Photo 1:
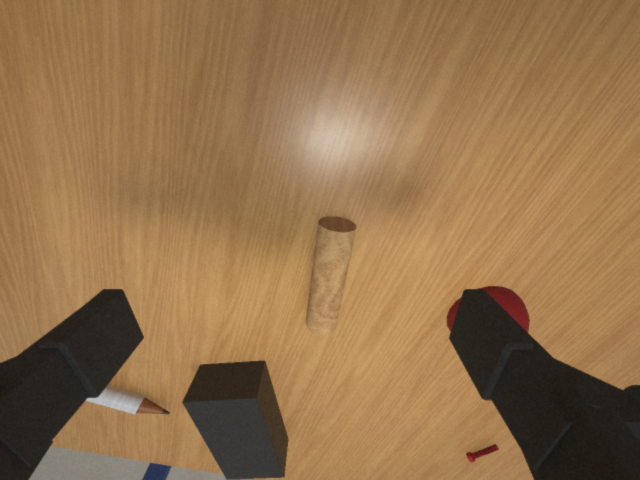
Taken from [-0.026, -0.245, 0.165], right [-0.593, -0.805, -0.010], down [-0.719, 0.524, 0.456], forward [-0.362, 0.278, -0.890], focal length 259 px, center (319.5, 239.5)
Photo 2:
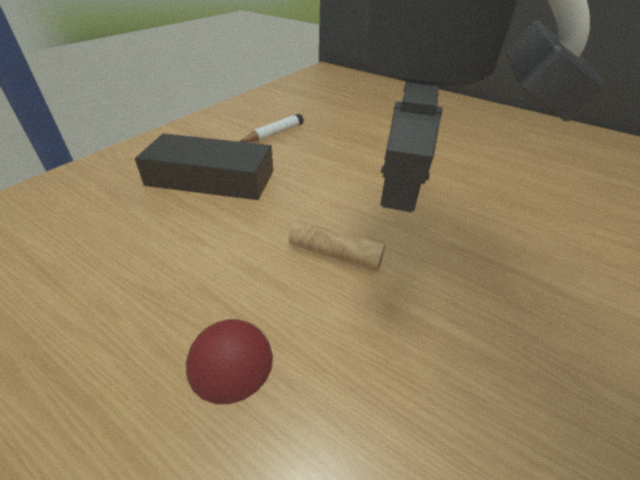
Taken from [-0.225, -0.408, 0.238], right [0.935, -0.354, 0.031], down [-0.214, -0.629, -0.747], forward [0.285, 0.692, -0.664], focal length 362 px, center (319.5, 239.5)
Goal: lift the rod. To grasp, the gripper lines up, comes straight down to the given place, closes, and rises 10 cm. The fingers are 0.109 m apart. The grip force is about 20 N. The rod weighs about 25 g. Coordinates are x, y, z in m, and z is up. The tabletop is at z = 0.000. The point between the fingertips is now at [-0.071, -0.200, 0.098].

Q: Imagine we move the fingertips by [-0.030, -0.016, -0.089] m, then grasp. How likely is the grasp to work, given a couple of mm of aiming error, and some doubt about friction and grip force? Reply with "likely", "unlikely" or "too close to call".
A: likely
